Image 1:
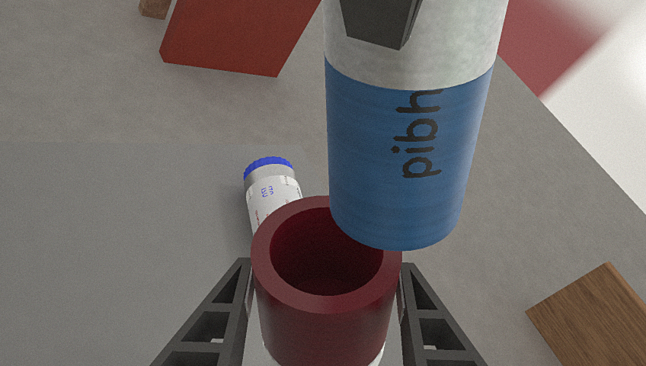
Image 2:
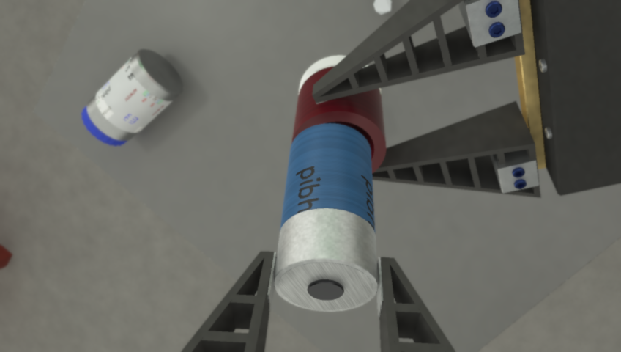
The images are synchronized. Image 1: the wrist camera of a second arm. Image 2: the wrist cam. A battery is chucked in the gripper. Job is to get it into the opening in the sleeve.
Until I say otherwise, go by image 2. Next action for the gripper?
Swing the battery's back end 3° toward the viewer, pivoting on its leading end. Move the battery 3 mm to the right and 17 mm away from the viewer. Then push it straight in.
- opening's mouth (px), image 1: (326, 247)
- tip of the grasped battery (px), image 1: (393, 203)
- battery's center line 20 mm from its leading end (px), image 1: (399, 139)
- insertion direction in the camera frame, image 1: [-0.02, 0.73, 0.68]
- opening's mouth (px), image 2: (338, 150)
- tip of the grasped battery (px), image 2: (330, 153)
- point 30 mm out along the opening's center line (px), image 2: (337, 196)
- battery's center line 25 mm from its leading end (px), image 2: (328, 200)
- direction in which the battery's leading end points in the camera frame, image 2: [0.05, -0.73, 0.68]
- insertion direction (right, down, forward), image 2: [0.05, -0.70, 0.72]
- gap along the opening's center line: 22 mm
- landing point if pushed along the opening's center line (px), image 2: (331, 121)
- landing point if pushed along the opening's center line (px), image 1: (384, 258)
